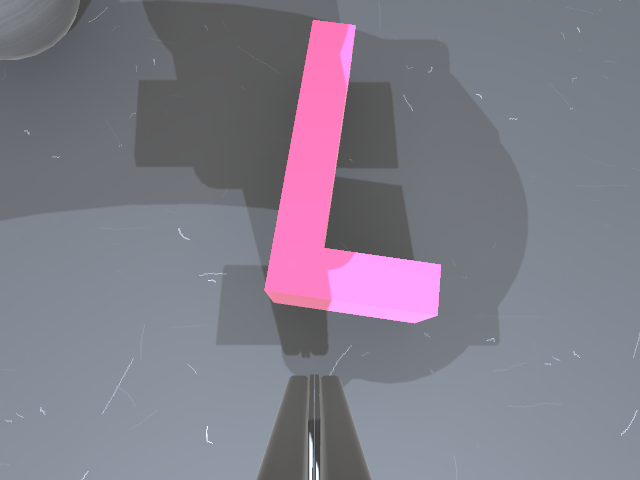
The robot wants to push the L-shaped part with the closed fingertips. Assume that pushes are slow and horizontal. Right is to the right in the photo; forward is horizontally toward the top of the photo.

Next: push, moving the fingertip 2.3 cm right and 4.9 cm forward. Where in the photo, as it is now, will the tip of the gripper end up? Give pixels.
[384, 242]

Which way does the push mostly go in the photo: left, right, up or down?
up

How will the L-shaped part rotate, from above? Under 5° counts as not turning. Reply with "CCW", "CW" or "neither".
CCW
